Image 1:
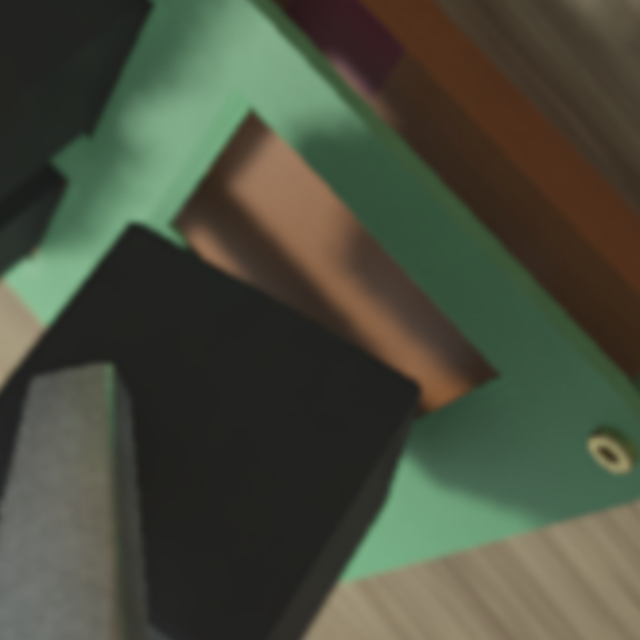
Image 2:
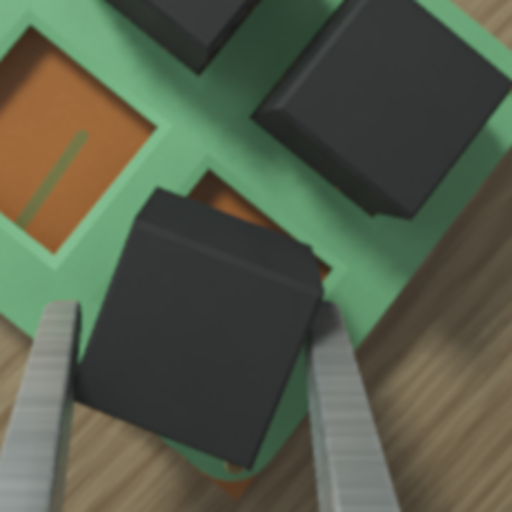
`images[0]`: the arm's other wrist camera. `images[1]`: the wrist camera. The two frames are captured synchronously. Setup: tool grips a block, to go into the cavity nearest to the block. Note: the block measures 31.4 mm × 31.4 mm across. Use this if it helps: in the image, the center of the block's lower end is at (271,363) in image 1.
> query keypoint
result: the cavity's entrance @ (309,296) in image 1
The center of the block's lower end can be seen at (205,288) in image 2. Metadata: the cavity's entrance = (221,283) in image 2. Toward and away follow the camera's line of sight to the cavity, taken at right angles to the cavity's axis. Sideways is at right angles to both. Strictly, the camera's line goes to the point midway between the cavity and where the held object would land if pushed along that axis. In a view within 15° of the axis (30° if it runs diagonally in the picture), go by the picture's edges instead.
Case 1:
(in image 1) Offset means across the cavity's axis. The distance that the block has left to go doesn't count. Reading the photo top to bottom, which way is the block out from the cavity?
Toward the bottom

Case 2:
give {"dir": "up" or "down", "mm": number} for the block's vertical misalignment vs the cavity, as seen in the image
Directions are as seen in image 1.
{"dir": "down", "mm": 2.4}

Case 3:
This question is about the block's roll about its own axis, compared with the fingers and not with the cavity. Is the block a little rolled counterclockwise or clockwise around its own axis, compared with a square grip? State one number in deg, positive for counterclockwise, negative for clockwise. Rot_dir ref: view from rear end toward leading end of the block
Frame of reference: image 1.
-21

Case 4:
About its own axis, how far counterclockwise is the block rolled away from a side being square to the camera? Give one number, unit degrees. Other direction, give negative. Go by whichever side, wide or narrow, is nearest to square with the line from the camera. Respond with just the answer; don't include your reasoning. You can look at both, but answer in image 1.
12

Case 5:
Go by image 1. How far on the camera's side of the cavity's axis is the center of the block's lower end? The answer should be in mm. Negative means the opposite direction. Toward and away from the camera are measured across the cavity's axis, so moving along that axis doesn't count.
-3.0

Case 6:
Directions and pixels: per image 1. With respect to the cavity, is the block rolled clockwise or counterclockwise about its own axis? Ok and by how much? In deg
Counterclockwise, 18°

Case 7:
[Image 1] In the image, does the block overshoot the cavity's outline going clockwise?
No.
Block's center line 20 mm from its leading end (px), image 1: (160,525)
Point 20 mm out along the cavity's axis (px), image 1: (170,424)
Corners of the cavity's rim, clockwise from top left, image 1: (244,110), (497,381), (362,449), (161,229)
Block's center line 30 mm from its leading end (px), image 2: (193,346)
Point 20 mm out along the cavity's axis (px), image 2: (232,300)
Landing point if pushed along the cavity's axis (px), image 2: (202,283)
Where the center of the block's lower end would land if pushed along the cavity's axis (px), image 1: (316,321)
